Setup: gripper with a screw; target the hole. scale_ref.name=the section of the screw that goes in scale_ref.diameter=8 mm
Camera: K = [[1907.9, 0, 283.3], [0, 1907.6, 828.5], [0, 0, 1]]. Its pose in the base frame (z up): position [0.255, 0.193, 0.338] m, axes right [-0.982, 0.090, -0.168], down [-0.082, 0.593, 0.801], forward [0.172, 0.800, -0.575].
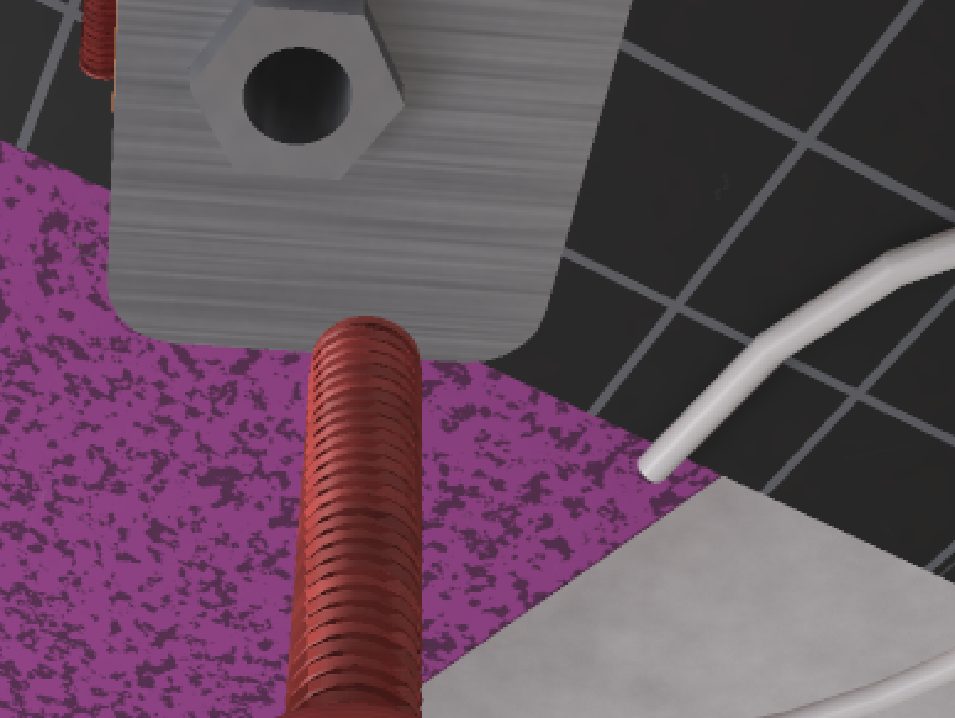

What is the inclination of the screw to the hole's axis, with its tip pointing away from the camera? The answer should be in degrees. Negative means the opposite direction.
10
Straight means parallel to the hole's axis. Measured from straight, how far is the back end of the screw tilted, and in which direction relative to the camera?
10°, toward the camera
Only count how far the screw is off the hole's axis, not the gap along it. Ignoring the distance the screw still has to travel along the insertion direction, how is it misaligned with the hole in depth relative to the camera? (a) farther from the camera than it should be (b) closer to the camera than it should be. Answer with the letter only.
a
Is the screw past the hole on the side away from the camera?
Yes
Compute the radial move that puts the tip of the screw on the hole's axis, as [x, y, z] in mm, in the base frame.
[3.7, -2.8, 0.8]
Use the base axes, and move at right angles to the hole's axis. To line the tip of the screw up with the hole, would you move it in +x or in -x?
+x
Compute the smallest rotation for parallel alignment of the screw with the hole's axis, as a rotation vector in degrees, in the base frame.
[-10, -3, -2]
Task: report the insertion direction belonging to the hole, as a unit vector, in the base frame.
[0.19, -0.04, -0.98]
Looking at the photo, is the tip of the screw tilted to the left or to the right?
To the right.
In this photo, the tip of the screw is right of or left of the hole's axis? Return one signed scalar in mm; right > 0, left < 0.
3.8
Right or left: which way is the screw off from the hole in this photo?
It's off to the right.
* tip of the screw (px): [366, 362]
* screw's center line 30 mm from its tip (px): [356, 638]
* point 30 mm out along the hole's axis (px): [310, 362]
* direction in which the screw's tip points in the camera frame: [0.05, -0.72, 0.69]
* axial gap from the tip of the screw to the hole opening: 27.4 mm
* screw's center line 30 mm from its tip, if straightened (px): [390, 696]
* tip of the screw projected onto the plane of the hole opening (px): [348, 123]
